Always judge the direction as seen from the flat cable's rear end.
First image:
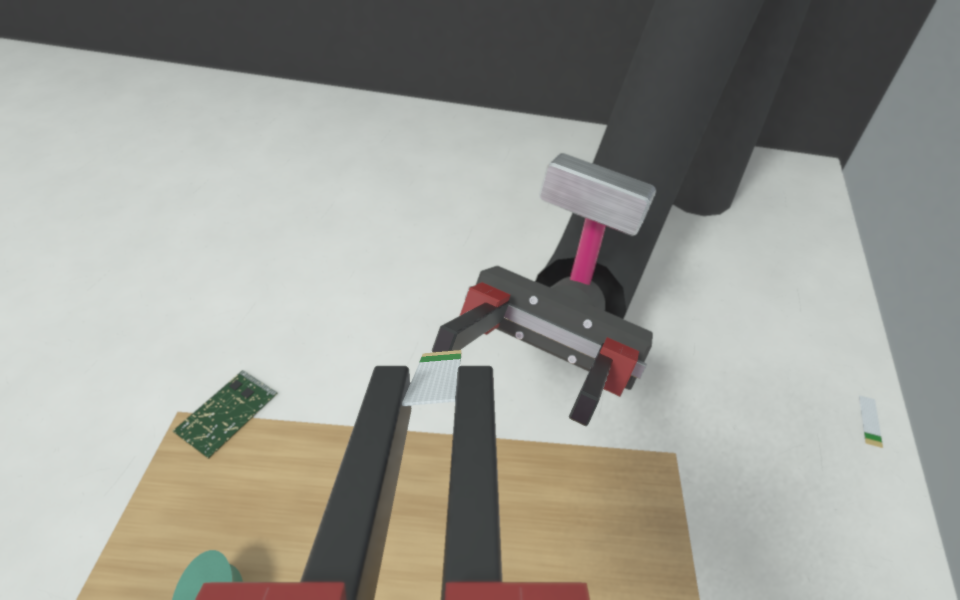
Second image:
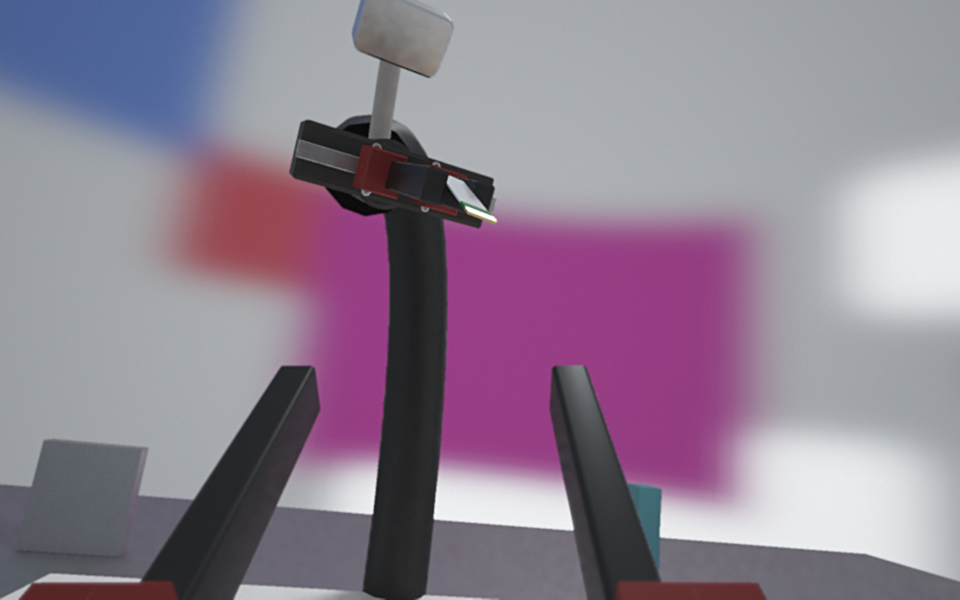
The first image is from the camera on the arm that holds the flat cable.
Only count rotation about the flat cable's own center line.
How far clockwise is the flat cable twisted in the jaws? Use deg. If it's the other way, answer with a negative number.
-5.0
